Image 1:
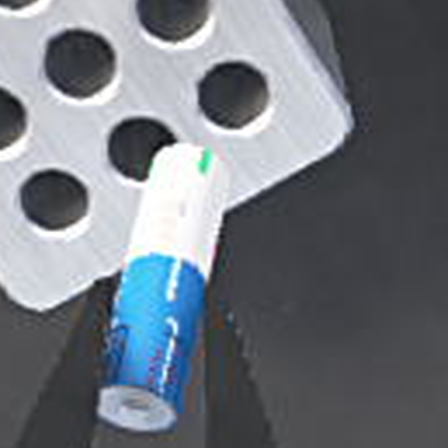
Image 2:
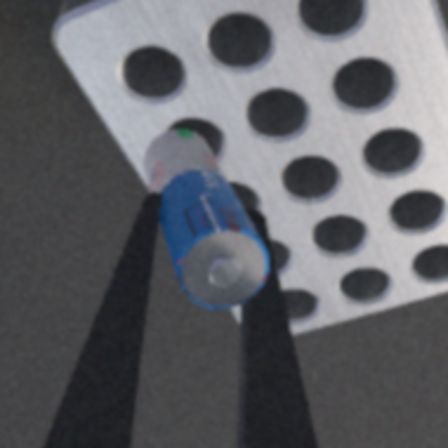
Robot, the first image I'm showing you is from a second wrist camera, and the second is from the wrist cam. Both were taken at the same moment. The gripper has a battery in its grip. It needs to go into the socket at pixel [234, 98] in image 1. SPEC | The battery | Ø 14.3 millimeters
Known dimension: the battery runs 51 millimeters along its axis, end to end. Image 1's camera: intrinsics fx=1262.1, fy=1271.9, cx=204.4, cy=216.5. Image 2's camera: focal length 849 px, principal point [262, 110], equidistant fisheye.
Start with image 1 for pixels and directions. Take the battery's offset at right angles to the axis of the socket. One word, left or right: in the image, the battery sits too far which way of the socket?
left
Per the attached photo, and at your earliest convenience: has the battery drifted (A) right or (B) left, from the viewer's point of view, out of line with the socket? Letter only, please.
B
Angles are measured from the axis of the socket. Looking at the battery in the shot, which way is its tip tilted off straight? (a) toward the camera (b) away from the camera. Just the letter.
a
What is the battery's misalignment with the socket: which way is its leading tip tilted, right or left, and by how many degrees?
Right, 11 degrees
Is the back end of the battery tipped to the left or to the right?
left
